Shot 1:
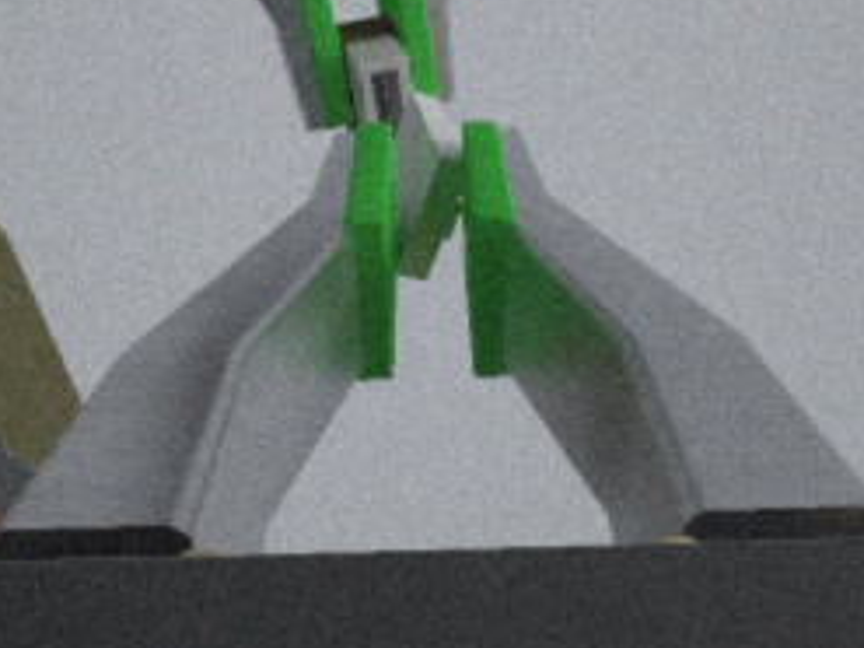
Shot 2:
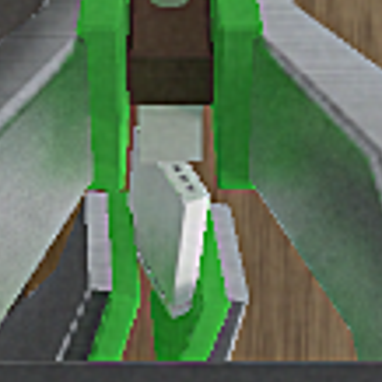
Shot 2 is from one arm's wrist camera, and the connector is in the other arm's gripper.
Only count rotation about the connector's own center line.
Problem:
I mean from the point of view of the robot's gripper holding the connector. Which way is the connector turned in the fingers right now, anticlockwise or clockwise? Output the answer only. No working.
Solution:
clockwise

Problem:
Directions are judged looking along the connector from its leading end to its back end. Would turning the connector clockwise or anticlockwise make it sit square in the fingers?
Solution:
clockwise

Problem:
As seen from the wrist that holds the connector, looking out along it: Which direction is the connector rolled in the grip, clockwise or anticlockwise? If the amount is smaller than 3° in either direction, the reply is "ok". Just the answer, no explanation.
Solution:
clockwise

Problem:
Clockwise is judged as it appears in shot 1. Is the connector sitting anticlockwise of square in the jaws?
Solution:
no
